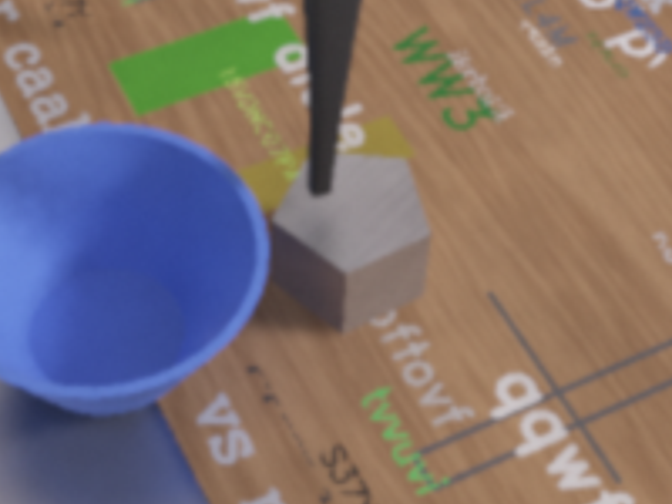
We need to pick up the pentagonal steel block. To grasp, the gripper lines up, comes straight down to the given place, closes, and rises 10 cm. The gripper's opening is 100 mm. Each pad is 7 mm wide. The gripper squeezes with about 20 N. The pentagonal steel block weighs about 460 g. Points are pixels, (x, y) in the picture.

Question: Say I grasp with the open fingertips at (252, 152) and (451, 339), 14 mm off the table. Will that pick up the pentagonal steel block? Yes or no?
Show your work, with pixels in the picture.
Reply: Way in: clear.
The fingers overlap it by 20 mm from their tips.
Width at the pads: 47 mm
Once gripped, the pads press on it about 20° from head-on.
Weight: about 460 g
Center of mass: (351, 238), 2 mm horizontally from the middle of where it's gripped
The pads can hold that.
Answer: Yes
